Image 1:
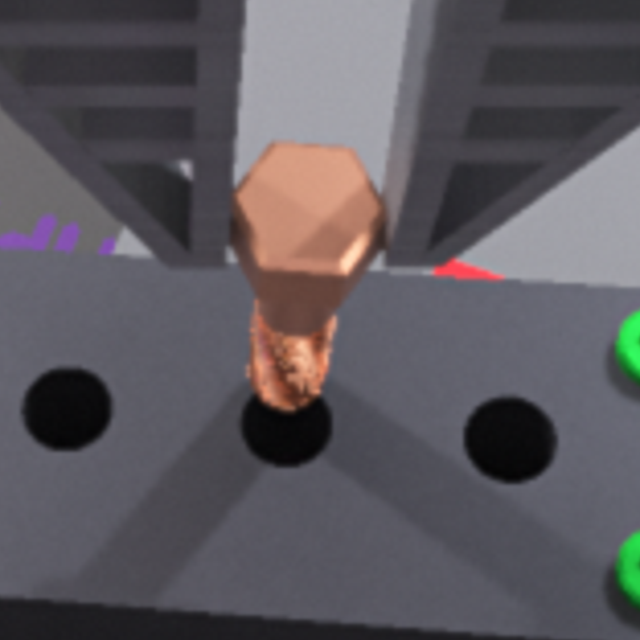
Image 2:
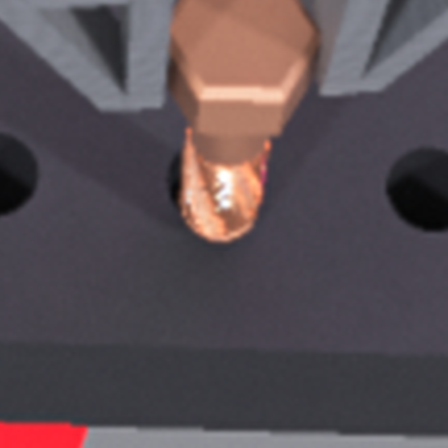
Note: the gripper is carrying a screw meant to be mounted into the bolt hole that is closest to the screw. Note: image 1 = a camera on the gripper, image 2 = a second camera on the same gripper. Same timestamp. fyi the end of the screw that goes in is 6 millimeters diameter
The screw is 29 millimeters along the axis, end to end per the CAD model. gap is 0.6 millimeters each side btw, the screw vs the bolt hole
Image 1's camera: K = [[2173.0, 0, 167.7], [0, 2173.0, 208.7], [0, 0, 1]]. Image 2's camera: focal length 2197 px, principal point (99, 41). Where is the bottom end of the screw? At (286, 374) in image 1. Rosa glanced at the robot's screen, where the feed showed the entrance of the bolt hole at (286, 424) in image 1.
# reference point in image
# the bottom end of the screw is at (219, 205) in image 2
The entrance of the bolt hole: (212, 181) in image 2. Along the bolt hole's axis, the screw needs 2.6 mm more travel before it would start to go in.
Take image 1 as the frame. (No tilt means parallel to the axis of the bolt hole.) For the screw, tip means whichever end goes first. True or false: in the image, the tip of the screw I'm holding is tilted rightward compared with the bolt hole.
False

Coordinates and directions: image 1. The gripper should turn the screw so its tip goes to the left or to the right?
So the tip goes to the right.

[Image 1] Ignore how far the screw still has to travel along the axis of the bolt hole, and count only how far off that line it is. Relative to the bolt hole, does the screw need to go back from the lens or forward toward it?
Forward toward the lens, 3.1 mm.
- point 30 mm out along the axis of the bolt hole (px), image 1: (283, 257)
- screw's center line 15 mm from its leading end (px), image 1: (296, 293)
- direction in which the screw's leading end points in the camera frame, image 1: [0.00, 0.45, 0.89]
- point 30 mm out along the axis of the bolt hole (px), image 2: (258, 2)
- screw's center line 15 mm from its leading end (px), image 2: (229, 123)
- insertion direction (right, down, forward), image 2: [-0.05, 0.45, 0.89]
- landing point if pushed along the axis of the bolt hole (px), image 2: (215, 218)
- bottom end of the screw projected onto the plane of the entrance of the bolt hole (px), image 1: (286, 387)
